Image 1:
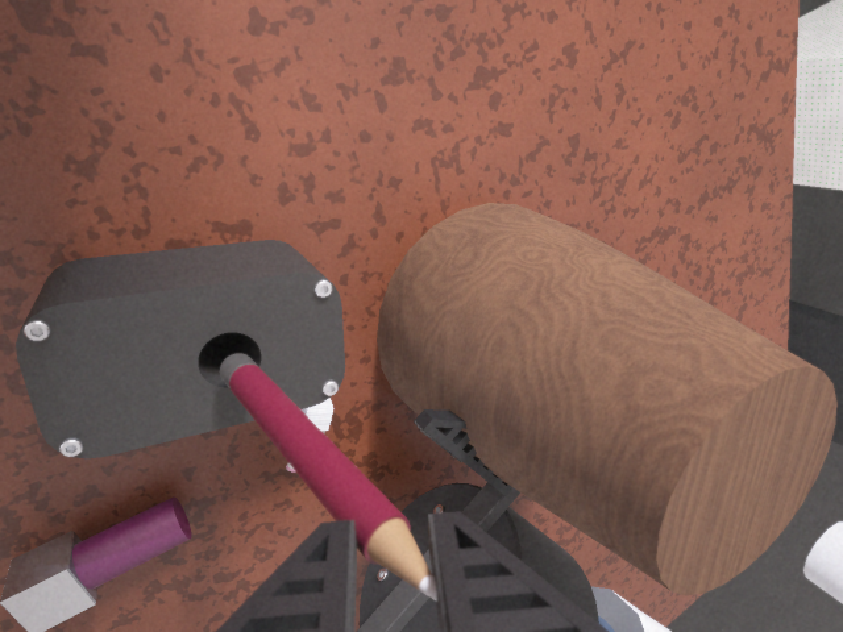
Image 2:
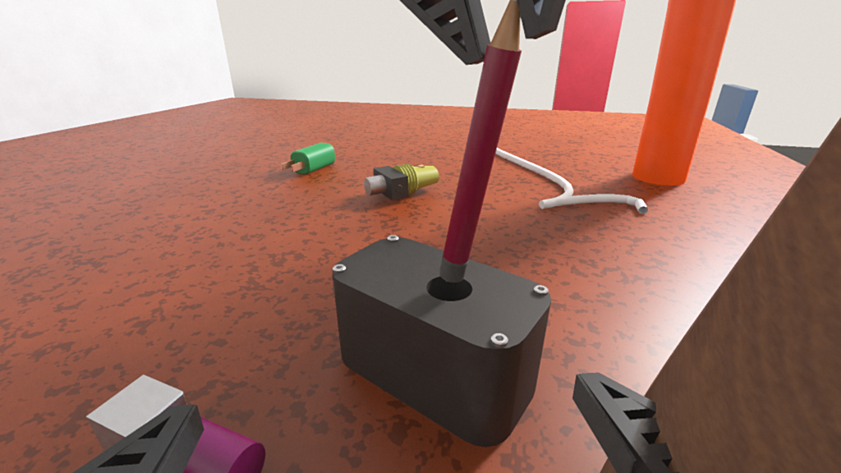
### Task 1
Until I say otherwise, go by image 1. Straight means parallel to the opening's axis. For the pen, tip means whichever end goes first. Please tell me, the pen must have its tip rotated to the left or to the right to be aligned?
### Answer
To the right.
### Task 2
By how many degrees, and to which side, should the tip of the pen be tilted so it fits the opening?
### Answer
10° to the right
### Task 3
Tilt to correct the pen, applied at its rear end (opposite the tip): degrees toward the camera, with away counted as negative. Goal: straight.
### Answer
2°
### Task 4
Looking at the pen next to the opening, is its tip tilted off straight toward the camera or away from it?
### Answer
Its tip is tilted off toward the camera.
